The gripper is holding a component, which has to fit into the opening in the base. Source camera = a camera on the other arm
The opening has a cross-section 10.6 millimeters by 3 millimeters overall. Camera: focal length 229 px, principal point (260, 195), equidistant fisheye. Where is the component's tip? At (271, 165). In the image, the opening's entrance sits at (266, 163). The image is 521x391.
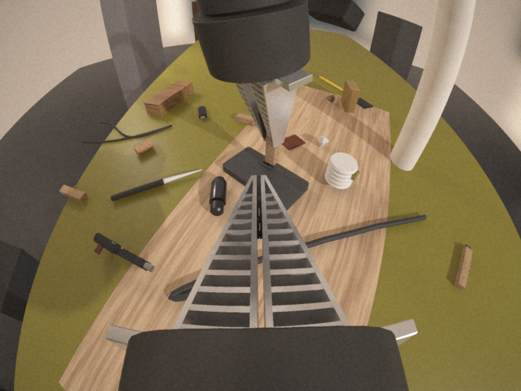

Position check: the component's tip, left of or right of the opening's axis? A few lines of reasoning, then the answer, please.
Leading end at (271, 165), opening at (266, 163)
Gap along the axis ≈ 1.4 mm
Pushed straight in, it lands at (270, 166)
Its miss has a component of 4.8 px right
Scale that way ≈ 0.81 px/mm
Offset = 4.8 / 0.81 = 5.9 mm
=> Right
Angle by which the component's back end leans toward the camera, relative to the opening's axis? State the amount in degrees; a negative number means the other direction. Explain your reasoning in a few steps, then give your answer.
If it were straight, the component would be seen about 47° from end-on
It's seen about 48° from end-on
Its back end leans 48 - 47 = 1° away from the camera, so its leading end points toward the camera
=> -1
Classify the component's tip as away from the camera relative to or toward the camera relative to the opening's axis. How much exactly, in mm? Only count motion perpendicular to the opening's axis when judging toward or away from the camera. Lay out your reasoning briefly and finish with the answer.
Leading end at (271, 165), opening at (266, 163)
Gap along the axis ≈ 1.4 mm
Pushed straight in, it lands at (270, 166)
Its miss has a component of 2.3 px toward the camera
Scale that way ≈ 0.55 px/mm
Offset = 2.3 / 0.55 = 4.2 mm
=> Toward, 4.2 mm
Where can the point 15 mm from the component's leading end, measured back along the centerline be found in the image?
(271, 156)
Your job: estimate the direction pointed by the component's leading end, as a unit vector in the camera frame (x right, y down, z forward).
[-0.03, 0.65, 0.76]
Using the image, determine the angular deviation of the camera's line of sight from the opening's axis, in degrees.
47 degrees
